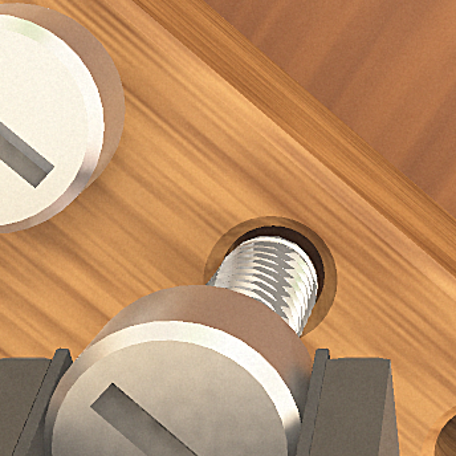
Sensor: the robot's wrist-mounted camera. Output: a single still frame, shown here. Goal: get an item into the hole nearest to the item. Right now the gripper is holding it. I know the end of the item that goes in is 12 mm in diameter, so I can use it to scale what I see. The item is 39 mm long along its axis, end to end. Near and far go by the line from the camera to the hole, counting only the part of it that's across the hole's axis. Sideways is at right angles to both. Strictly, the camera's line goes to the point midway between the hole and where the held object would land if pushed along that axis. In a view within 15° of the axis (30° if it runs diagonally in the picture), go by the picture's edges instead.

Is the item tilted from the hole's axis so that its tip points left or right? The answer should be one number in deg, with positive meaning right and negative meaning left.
3
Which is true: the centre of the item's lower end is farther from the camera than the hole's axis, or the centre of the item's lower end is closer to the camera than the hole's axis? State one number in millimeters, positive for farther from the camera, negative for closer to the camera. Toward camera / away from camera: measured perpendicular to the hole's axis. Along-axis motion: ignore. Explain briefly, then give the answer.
Tip at (269, 282), hole at (270, 280)
Gap along the axis ≈ 0.6 mm
Pushed straight in, it lands at (270, 281)
Its miss has a component of 0.3 px farther from the camera
Scale that way ≈ 8.28 px/mm
Offset = 0.3 / 8.28 = 0.0 mm
=> 0.0
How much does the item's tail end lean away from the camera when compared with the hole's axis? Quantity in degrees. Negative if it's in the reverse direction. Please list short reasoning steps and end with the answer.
Tip at (269, 282)
30 mm back along its center line: (199, 402)
If it were straight, that would be at (222, 395)
The difference has a component of 15.8 px farther from the camera
At about 10.41 px/mm, that's 15.8 / 10.41 = 1.5 mm
Its tail end leans asin(1.5 / 30) = 3° that way, so its tip points closer to the camera
=> 3
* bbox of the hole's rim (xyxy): [217, 230, 323, 331]
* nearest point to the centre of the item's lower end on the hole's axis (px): (269, 282)
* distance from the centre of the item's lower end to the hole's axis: 0.1 mm
